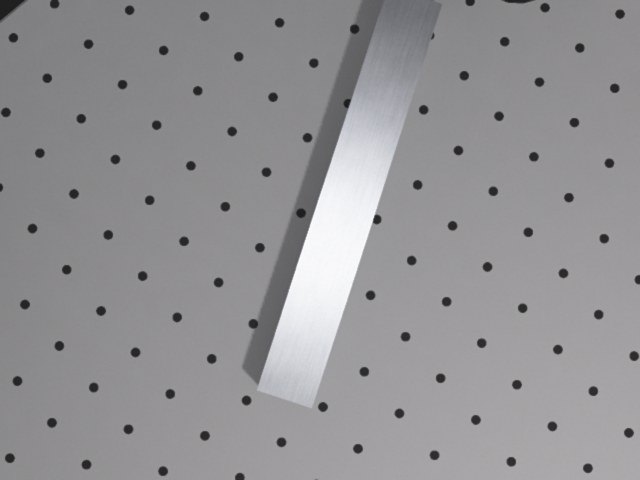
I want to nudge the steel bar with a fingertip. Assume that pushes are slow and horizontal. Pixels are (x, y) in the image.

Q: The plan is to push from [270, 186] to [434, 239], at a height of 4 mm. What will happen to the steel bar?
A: It slides, and turns counterclockwise by about 35° (seen from above).
